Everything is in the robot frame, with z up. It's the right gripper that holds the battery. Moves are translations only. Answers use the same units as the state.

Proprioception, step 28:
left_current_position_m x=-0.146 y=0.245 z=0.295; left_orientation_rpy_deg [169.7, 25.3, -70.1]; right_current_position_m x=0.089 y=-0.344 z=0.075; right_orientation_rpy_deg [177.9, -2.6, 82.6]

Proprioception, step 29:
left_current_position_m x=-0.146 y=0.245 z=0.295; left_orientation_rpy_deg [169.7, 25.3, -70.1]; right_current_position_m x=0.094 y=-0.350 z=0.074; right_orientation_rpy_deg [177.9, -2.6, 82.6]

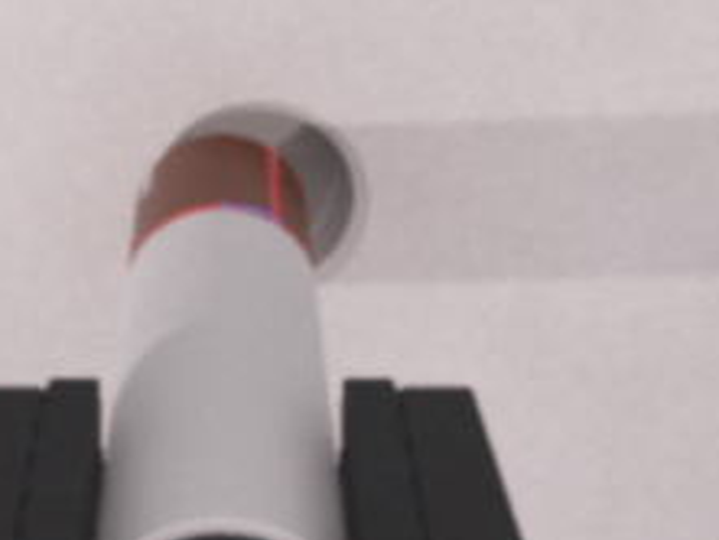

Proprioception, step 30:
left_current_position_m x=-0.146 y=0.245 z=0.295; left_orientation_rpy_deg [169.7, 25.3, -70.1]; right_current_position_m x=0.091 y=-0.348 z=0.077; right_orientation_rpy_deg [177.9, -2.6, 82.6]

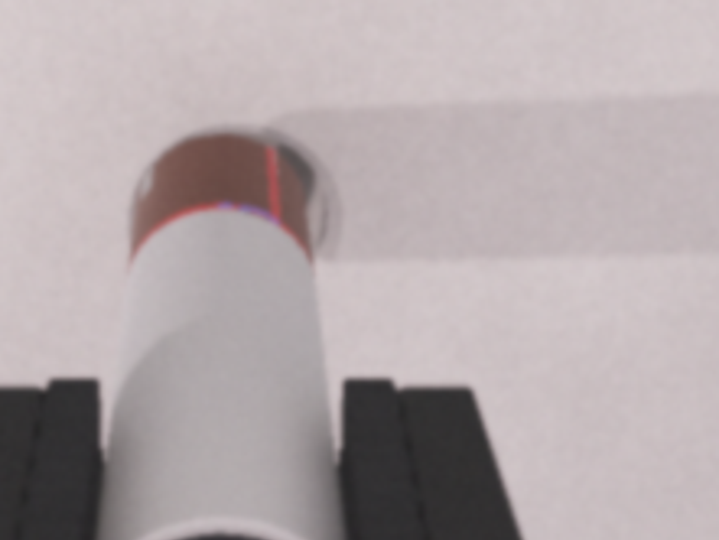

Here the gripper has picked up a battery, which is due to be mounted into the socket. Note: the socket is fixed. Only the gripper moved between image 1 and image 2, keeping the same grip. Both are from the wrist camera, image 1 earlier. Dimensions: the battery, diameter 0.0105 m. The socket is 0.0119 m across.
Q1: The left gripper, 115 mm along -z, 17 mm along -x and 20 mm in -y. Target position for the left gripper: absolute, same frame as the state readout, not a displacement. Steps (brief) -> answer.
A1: Now at x=-0.146 y=0.245 z=0.295
Move by x=-0.017 y=-0.020 z=-0.115
x: -0.146 - 0.017 = -0.163
y: 0.245 - 0.020 = 0.225
z: 0.295 - 0.115 = 0.180
Answer: x=-0.163 y=0.225 z=0.180
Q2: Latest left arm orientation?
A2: [169.7, 25.3, -70.1]
